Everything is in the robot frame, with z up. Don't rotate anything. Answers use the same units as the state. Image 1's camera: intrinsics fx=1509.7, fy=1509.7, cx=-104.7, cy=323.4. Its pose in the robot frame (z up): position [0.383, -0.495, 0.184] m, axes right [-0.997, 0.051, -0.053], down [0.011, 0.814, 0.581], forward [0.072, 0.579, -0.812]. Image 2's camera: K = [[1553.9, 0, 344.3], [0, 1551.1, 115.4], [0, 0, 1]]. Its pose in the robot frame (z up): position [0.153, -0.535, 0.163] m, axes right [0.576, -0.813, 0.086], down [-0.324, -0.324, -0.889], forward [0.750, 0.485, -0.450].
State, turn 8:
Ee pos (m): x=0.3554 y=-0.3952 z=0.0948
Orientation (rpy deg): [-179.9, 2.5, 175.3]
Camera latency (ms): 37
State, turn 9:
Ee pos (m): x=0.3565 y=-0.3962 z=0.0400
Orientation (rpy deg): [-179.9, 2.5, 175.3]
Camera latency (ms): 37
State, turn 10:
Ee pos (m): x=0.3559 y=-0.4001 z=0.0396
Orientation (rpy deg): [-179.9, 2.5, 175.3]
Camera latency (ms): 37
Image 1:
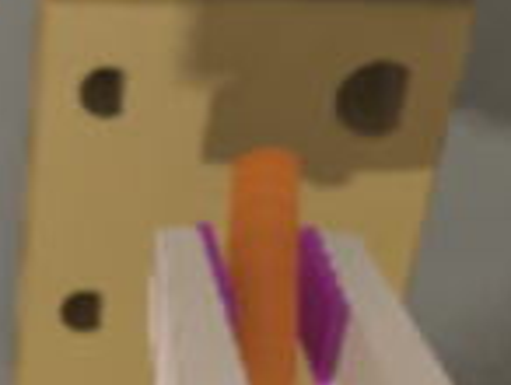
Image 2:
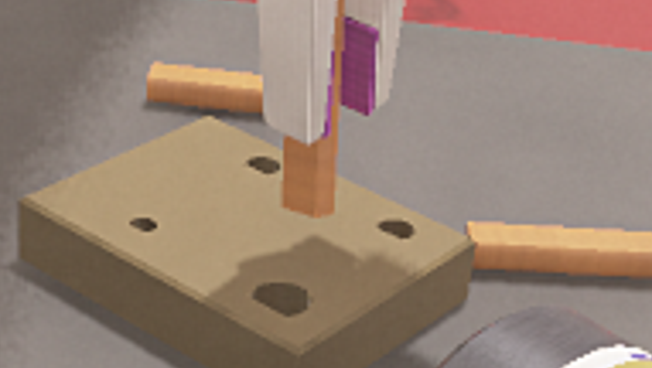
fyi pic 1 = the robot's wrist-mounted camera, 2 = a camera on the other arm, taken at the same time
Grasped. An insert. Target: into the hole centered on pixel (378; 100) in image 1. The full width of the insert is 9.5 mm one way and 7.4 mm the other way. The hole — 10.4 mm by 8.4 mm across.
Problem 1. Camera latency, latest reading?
37 ms
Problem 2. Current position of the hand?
x=0.3559 y=-0.4001 z=0.0396
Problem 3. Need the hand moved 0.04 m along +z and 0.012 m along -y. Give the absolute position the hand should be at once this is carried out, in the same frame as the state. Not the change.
x=0.3559 y=-0.4121 z=0.0796
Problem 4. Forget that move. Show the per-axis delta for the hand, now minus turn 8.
x=0.0005 y=-0.0049 z=-0.0552
